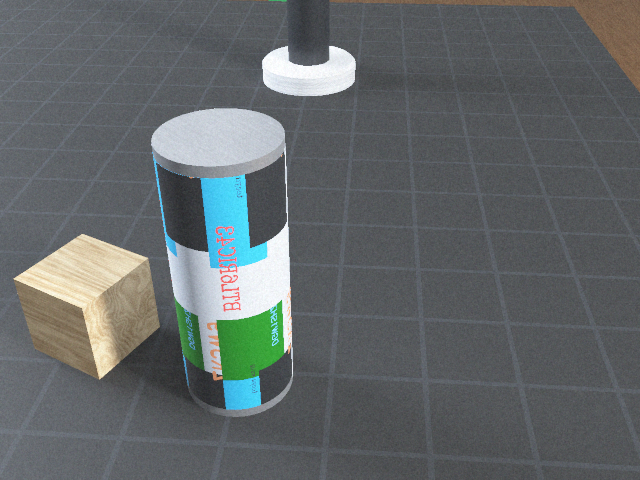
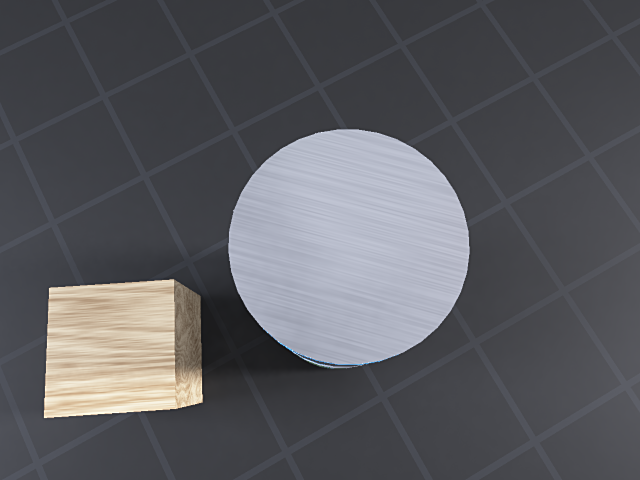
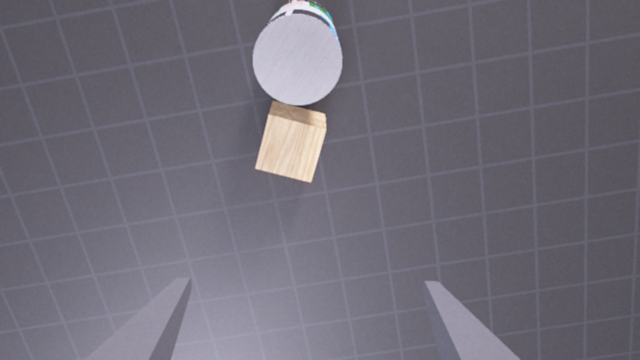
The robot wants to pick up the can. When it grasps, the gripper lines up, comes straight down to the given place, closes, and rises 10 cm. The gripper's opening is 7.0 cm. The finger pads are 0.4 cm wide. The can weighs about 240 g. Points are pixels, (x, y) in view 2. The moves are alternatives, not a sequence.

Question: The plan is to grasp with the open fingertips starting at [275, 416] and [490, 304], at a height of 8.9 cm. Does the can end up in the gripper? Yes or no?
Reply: No

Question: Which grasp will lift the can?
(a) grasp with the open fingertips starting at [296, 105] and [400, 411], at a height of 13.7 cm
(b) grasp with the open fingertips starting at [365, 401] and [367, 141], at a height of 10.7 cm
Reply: (b)

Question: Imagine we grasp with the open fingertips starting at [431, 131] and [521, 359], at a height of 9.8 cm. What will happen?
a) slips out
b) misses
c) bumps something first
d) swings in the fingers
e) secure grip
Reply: b

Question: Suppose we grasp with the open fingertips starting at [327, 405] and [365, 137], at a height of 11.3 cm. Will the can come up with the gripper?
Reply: Yes

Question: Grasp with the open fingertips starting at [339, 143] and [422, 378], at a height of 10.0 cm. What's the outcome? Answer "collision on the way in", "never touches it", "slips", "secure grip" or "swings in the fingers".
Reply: secure grip

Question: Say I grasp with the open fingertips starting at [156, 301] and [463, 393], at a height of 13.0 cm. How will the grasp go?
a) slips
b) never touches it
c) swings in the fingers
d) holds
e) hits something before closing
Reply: a

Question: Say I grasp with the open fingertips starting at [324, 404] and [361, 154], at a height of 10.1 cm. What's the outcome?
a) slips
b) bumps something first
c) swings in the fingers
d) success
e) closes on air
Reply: d

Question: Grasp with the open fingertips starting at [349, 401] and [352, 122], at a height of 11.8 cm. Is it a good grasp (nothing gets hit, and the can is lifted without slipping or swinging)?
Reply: Yes.

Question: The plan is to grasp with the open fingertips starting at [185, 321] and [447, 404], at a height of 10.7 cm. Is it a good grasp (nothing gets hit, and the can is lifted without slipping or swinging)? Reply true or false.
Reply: false

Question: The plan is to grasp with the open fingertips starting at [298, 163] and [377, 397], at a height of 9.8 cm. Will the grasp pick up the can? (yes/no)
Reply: yes
